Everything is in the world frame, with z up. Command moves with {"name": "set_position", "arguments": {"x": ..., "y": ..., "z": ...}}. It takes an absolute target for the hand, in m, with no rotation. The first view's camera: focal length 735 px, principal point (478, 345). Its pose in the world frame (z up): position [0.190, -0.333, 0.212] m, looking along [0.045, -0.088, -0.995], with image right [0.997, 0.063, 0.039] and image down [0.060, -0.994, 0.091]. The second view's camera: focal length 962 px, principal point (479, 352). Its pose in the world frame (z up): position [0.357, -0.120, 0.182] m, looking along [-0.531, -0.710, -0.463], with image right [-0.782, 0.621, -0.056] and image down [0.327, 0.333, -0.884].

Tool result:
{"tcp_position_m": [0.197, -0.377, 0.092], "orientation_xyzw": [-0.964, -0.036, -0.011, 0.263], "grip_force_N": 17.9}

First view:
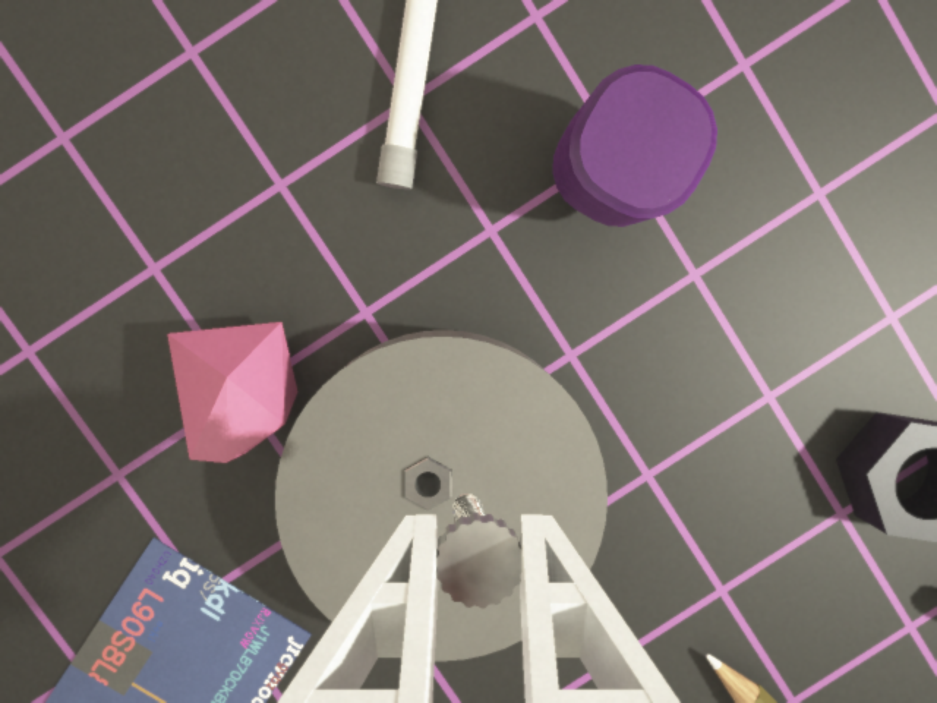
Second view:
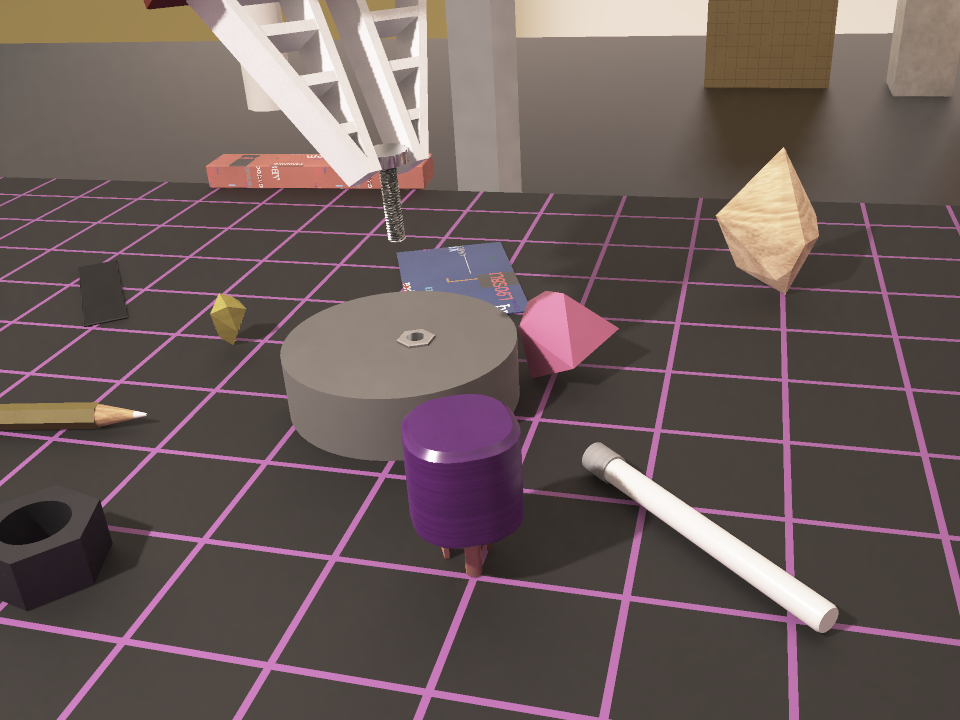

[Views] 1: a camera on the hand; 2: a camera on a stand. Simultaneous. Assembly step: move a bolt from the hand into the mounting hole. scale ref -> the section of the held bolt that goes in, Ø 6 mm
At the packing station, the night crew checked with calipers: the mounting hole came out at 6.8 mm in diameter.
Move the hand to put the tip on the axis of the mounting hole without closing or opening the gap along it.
{"name": "set_position", "arguments": {"x": 0.188, "y": -0.385, "z": 0.092}}
